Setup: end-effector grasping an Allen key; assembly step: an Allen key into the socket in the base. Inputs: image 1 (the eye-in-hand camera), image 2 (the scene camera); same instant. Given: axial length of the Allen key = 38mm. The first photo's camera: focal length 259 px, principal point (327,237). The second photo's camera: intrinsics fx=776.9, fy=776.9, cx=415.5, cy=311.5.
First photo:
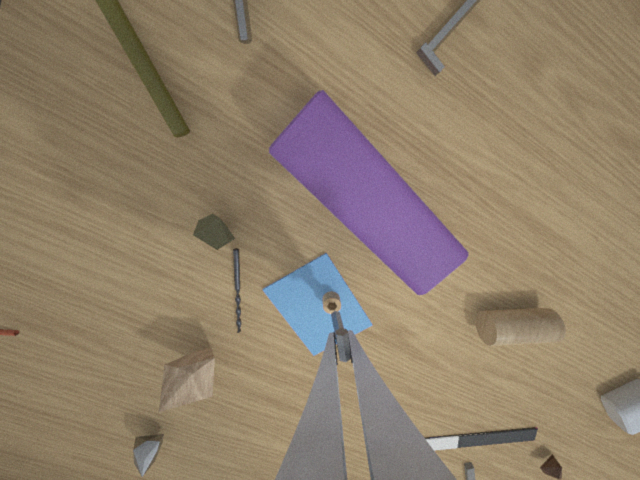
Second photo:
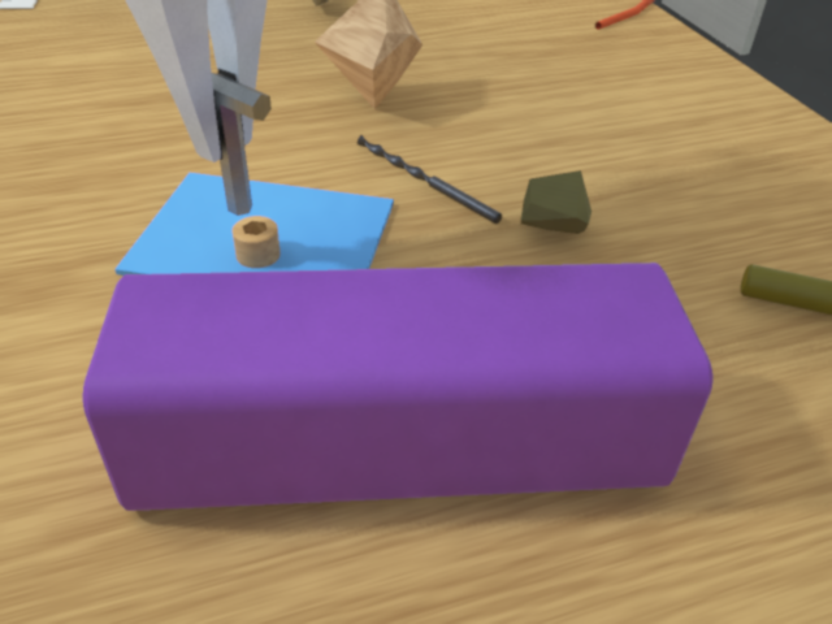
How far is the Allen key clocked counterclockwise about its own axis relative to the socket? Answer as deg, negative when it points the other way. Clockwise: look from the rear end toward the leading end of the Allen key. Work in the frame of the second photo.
-24

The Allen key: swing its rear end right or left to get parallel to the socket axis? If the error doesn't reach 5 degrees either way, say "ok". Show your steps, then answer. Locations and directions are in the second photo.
Leading end at (240,209)
30 mm back along its center line: (225,108)
If it were straight, that would be at (225,104)
The difference has a component of 0.8 px left
At about 4.3 px/mm, that's 0.8 / 4.3 = 0.2 mm
Its rear end leans asin(0.2 / 30) = 0° that way
Answer: ok

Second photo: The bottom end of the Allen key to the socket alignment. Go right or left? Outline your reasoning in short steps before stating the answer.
Leading end at (240,209), socket at (254,227)
Gap along the axis ≈ 5.7 mm
Pushed straight in, it lands at (242,226)
Its miss has a component of 11.6 px left
Scale that way ≈ 3.79 px/mm
Offset = 11.6 / 3.79 = 3.1 mm
Answer: right

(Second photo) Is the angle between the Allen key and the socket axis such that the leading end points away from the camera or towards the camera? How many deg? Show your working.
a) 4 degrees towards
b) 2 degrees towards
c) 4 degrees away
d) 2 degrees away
If it were straight, the Allen key would be seen about 56° from end-on
It's seen about 52° from end-on
Its rear end leans 56 - 52 = 4° towards the camera, so its leading end points away from the camera
Answer: c

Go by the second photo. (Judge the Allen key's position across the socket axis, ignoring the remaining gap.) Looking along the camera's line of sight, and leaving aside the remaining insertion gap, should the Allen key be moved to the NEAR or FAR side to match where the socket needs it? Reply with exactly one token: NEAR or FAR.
NEAR

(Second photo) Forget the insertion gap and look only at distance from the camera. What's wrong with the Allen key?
Too far from the camera.
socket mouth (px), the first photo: (332,306)
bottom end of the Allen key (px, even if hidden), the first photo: (335,314)
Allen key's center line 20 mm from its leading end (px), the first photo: (340,334)
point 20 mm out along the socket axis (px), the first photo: (334,325)
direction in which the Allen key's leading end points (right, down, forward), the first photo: [-0.10, -0.26, 0.96]
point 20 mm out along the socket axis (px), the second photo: (246,162)
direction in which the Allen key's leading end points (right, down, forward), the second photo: [-0.04, 0.70, 0.72]
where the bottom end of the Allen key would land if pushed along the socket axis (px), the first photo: (334,309)

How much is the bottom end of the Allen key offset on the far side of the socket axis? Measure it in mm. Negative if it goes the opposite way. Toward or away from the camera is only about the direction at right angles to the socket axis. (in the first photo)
2.9

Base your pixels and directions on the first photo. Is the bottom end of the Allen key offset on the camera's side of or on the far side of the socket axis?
far side

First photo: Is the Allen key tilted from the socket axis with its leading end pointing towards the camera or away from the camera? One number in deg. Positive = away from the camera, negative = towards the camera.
3

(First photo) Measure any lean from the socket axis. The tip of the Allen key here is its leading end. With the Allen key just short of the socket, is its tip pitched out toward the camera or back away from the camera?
Back away from the camera
